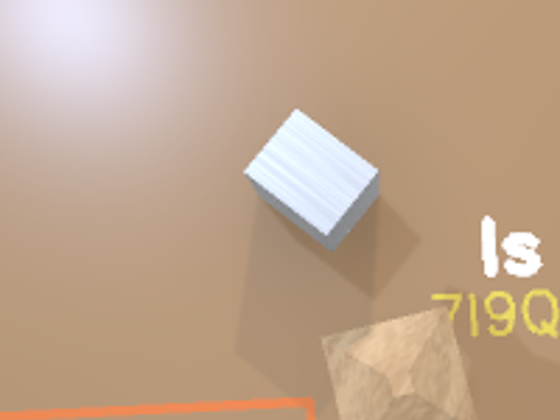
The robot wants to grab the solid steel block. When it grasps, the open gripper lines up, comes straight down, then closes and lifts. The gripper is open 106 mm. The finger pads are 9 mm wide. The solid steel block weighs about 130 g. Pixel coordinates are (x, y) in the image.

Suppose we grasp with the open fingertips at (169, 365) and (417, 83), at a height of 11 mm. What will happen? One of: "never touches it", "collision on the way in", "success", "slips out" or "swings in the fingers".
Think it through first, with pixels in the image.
Way in: clear.
The fingers overlap it by 16 mm from their tips.
Width at the pads: 22 mm
Once gripped, the pads press on it head-on.
Weight: about 130 g
Center of mass: (315, 183), 3 mm horizontally from the middle of where it's gripped
The pads can hold that.
Answer: success
